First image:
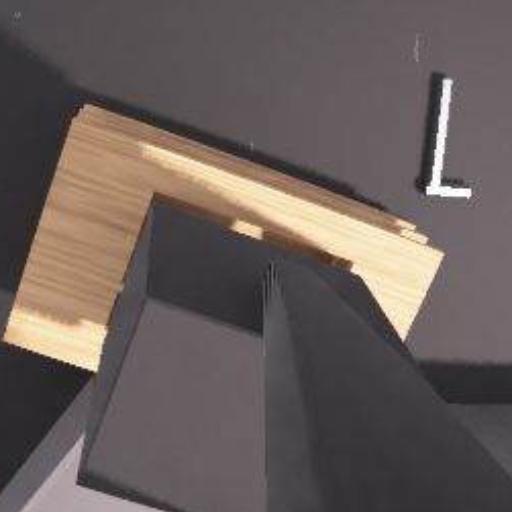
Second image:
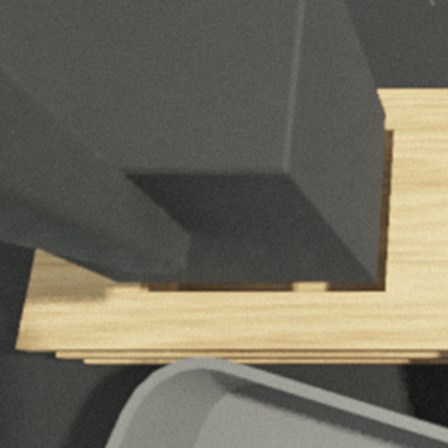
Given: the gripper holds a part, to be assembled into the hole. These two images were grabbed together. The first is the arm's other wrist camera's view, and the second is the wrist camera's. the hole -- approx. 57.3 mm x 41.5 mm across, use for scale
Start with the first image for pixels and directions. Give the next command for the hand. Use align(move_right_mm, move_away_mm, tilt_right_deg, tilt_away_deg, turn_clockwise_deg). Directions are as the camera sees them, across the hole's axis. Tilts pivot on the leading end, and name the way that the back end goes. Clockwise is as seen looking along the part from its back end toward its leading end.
align(0.2, -0.1, 0, 0, 0)
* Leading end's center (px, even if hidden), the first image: [230, 309]
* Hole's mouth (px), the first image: [228, 296]
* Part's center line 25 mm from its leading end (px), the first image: [237, 350]
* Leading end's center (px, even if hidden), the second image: [258, 195]
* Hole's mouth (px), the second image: [271, 207]
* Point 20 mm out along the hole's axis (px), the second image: [241, 177]
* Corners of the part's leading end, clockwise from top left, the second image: [149, 117], [384, 116], [374, 280], [122, 281]
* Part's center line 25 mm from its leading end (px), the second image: [214, 152]
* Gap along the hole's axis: 9 mm
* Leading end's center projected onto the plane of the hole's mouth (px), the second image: [270, 208]
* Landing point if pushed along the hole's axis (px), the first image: [228, 297]
